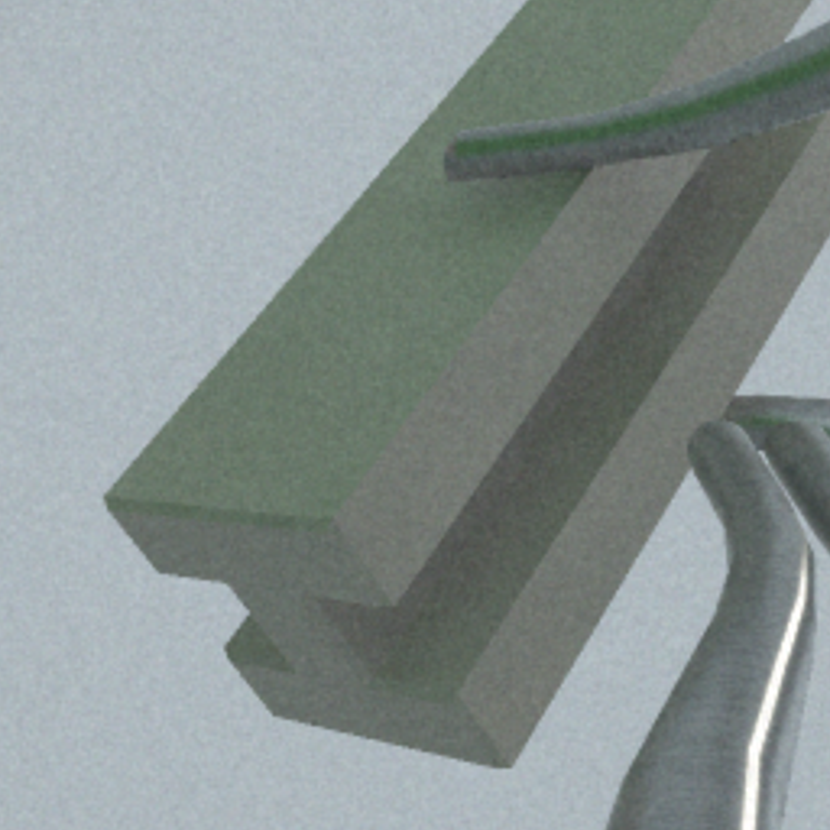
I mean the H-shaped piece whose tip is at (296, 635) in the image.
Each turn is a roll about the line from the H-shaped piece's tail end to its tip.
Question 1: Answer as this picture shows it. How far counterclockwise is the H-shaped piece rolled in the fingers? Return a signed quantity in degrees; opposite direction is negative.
17
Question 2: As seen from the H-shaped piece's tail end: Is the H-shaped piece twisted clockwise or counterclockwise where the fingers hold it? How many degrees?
17 deg clockwise
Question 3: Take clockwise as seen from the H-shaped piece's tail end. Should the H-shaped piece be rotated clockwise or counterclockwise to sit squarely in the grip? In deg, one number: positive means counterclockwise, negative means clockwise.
17
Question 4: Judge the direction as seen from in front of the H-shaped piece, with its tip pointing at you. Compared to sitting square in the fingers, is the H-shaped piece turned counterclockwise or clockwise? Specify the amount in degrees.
17 deg counterclockwise
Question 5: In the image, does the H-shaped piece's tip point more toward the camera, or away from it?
Toward
